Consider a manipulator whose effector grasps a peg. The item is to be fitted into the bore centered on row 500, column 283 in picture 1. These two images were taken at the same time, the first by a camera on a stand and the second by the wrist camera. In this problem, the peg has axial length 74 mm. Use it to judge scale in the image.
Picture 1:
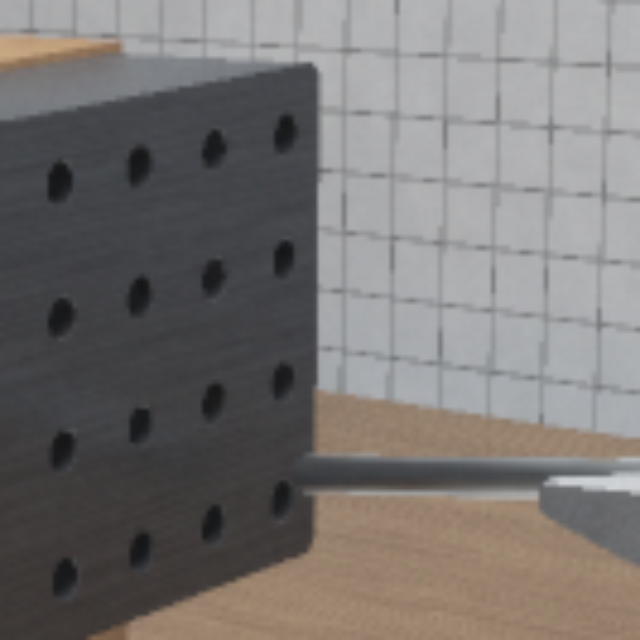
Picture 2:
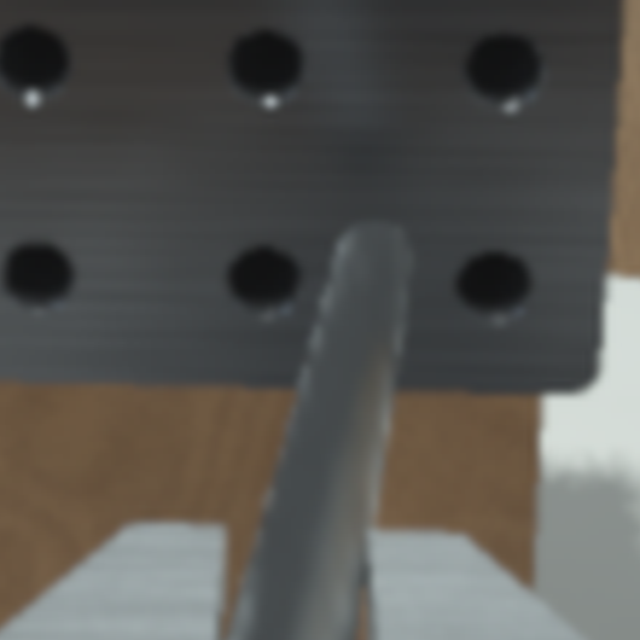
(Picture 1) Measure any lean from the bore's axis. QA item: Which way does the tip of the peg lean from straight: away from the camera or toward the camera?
The tip leans 8° away from the camera.

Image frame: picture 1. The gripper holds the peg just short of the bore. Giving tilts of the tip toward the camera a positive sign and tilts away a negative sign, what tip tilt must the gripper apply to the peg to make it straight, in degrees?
+8°

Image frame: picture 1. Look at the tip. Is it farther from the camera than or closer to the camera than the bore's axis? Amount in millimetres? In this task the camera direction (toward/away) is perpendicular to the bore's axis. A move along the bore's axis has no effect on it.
12 mm closer

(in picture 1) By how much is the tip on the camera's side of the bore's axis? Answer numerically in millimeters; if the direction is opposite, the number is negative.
12

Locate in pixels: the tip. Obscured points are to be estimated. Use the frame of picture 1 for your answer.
(295, 474)

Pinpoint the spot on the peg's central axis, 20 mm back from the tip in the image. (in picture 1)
(403, 476)

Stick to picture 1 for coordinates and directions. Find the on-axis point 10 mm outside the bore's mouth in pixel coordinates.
(339, 509)

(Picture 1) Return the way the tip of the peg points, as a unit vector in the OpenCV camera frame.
[-0.66, -0.07, 0.75]

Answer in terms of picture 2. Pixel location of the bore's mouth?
(494, 286)

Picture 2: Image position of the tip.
(377, 248)

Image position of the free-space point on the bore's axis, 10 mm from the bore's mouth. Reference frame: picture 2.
(508, 346)

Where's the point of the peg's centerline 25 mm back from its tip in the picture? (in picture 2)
(350, 370)

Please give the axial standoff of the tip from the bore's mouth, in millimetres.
9

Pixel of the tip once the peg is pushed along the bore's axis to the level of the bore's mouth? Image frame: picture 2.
(372, 201)

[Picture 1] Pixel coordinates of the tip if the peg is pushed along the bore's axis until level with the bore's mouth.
(247, 467)

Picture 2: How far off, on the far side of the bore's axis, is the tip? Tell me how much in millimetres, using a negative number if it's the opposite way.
-9

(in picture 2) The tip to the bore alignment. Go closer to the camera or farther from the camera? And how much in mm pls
9 mm farther
